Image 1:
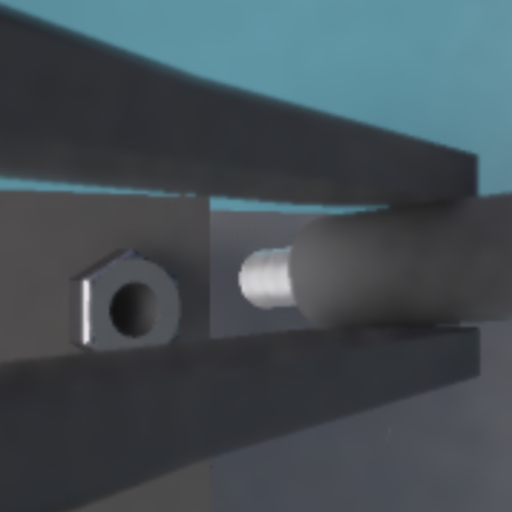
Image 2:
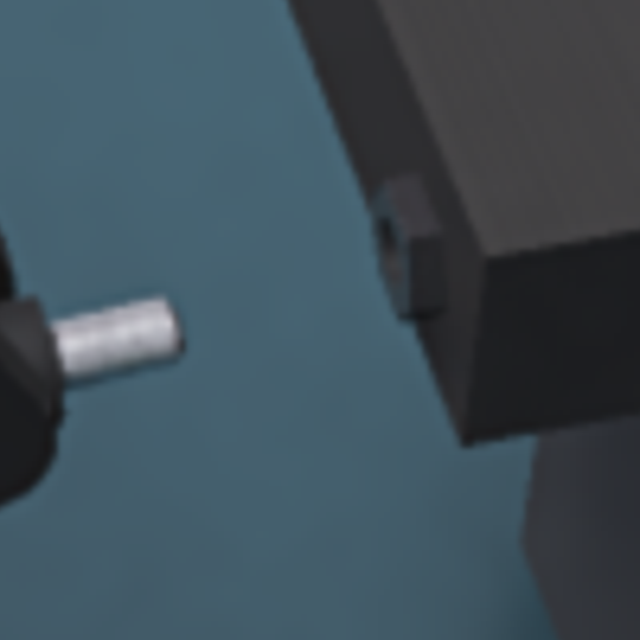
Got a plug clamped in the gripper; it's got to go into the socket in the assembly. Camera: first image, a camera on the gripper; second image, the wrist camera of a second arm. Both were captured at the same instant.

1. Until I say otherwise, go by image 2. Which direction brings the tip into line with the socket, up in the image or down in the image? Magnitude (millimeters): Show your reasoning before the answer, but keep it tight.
Tip at (177, 329), socket at (391, 252)
Gap along the axis ≈ 19.1 mm
Pushed straight in, it lands at (401, 288)
Its miss has a component of 37.6 px down in the image
Scale that way ≈ 12.44 px/mm
Offset = 37.6 / 12.44 = 3.0 mm
Answer: Up, 3.0 mm
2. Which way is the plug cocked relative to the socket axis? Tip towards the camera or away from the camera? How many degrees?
Away, 2°
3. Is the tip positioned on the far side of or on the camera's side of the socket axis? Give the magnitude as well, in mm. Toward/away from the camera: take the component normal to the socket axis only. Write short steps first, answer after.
Image 2: tip at (177, 329), socket at (391, 252)
Image 1: tip at (258, 279), socket at (134, 309)
Let g be the gap along the axis, d the offset away from image 2's camera, and s the offset downward in image 2
s ≈ 3.0 mm
In image 2 it looks 18.3 mm out along the axis: 0.97 g + 0.24 d = 18.3
In image 1 it looks -3.1 mm across the axis (down is positive): 0.56 d - 0.83 s = -3.1
Solving: g = 19.1 mm, d = -1.1 mm
Answer: Camera's side, 1.1 mm
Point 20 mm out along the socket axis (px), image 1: (256, 312)
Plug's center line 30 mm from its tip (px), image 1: (484, 258)
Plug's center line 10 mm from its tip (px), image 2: (59, 357)
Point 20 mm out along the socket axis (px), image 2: (157, 294)
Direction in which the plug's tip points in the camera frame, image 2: [0.96, -0.17, 0.21]
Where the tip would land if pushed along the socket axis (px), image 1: (142, 280)
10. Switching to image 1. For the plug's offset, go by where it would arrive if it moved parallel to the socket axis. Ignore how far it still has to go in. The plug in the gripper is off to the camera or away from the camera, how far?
Away from the camera, 0.8 mm.
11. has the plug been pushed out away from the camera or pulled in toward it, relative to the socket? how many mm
pushed out away from the camera, 0.8 mm
